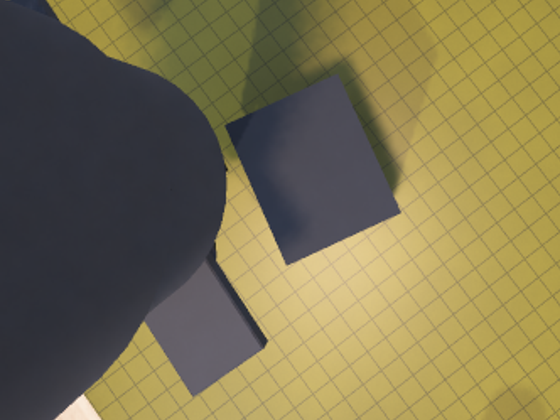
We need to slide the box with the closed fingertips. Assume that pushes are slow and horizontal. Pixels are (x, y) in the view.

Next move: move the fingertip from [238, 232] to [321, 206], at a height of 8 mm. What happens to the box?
It slides, and turns counterclockwise by about 20° (seen from above).

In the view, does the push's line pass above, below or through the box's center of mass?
Below it

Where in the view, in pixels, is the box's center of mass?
[317, 165]

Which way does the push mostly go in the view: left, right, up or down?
right
